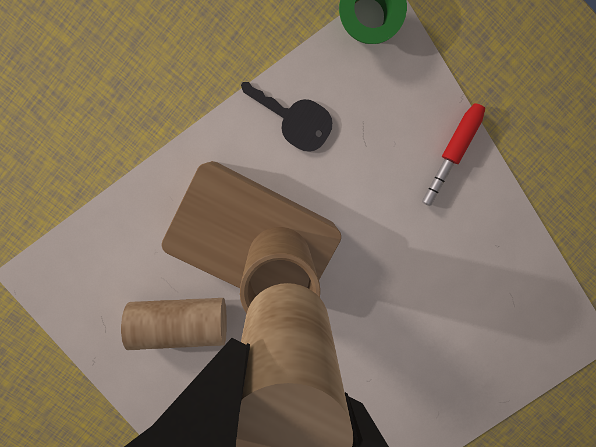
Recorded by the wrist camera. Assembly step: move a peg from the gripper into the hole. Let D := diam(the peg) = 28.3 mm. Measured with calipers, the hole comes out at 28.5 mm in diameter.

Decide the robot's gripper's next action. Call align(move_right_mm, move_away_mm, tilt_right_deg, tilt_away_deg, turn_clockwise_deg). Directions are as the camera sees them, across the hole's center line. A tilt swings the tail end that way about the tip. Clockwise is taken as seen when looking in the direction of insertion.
align(-2.2, 3.7, 1, -3, 0)
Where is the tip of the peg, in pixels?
[287, 322]
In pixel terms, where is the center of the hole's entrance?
[280, 292]
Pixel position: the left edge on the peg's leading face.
[245, 324]
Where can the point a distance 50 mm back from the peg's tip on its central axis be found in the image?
[287, 422]
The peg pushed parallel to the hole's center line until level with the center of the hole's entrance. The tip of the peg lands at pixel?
[284, 284]
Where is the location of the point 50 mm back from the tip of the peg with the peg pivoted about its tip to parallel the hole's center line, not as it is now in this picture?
[292, 410]
